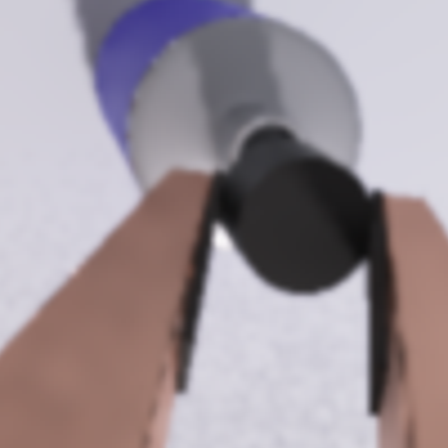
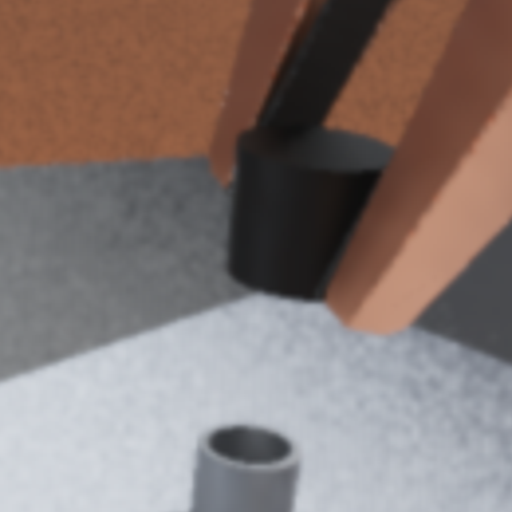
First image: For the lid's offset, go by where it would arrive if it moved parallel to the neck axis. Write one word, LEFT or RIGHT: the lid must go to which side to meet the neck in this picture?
RIGHT
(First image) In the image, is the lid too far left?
Yes
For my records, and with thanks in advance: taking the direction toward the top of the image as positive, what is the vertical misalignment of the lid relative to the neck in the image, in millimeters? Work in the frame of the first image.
-2 mm
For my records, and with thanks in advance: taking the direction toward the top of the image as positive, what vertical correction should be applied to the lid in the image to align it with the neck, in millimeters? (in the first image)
+2 mm
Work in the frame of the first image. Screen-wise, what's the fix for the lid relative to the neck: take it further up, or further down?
Take it further up on the screen.
